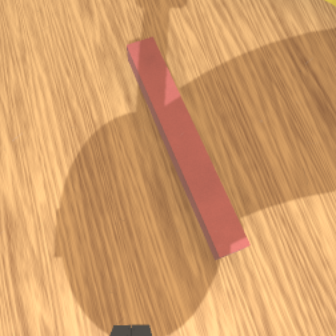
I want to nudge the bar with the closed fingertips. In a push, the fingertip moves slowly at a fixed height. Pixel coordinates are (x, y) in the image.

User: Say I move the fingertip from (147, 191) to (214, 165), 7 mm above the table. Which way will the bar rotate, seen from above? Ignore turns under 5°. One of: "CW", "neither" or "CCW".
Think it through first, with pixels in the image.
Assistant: In the image, it goes mostly right.
The center of mass is at (182, 142).
The push's line passes below the center of mass.
Pushing right, below the center of mass, turns it counterclockwise.
Answer: CCW
